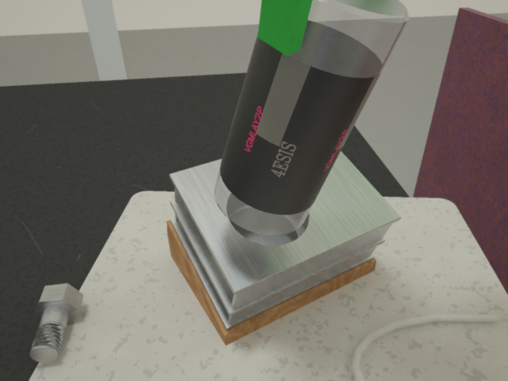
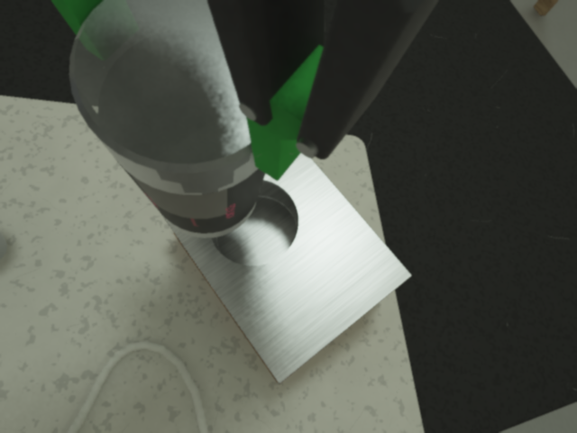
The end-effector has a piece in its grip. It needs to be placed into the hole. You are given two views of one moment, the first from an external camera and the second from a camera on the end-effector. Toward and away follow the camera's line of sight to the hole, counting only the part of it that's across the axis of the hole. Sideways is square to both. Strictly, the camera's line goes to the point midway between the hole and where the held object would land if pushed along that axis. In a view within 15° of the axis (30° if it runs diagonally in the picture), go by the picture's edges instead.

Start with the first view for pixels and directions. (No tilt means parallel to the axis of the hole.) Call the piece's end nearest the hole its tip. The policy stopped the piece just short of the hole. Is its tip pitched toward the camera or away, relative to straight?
Its tip is pitched toward the camera.

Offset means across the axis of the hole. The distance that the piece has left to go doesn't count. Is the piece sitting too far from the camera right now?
No

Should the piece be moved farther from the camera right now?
Yes
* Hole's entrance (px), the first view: [268, 209]
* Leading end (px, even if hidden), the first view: [260, 201]
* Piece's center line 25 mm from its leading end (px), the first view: [271, 172]
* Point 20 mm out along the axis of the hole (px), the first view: [272, 193]
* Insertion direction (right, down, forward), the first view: [-0.14, 0.64, 0.76]
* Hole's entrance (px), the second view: [253, 220]
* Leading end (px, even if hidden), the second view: [207, 188]
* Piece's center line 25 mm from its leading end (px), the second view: [205, 176]
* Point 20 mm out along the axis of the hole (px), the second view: [251, 211]
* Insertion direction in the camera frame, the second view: [0.00, 0.31, 0.95]
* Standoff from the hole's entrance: 39.1 mm
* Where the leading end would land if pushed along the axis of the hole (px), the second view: [218, 208]
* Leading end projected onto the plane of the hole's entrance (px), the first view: [252, 234]
